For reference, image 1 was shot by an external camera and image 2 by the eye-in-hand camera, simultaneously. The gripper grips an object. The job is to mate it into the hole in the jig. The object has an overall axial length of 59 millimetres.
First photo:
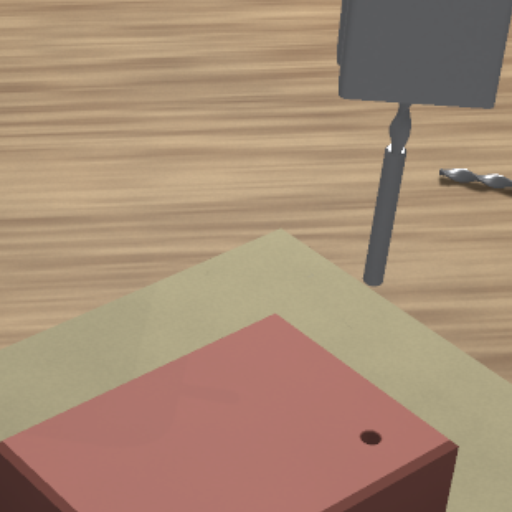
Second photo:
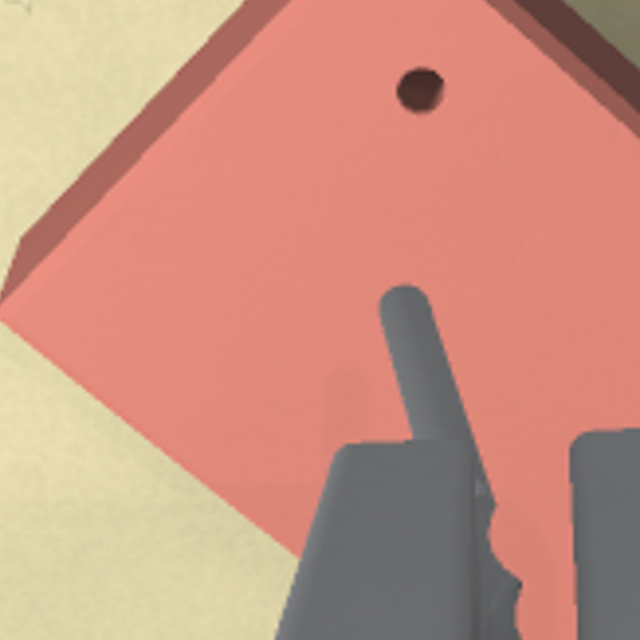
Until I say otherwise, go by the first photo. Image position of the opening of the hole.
(370, 437)
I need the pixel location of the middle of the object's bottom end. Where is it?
(372, 281)
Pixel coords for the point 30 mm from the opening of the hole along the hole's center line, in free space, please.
(393, 294)
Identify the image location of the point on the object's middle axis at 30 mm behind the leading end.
(399, 129)
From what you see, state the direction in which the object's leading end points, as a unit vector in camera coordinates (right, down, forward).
[-0.03, 0.74, 0.67]
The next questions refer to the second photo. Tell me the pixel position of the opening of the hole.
(422, 91)
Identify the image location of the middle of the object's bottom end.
(403, 306)
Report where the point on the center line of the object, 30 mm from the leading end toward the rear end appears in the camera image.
(475, 543)
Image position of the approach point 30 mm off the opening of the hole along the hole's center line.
(432, 249)
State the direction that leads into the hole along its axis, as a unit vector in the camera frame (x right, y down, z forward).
[-0.01, -0.26, 0.97]
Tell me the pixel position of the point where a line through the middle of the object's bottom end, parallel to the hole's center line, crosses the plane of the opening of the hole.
(398, 135)
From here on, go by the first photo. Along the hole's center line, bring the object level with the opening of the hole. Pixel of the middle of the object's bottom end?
(350, 427)
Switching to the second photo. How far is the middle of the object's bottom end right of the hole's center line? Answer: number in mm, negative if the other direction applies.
-2.0
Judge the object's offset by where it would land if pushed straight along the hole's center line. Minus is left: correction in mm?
2.0 mm
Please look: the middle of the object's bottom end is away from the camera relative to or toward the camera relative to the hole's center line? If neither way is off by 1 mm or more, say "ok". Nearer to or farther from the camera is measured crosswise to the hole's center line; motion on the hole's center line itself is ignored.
away
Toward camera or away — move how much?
3.4 mm toward the camera.
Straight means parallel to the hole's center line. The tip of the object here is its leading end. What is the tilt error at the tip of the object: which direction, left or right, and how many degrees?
Left, 6.2°
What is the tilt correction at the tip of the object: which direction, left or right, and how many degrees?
Right, 6.2°
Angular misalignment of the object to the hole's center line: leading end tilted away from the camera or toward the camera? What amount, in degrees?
away, 0.6 degrees
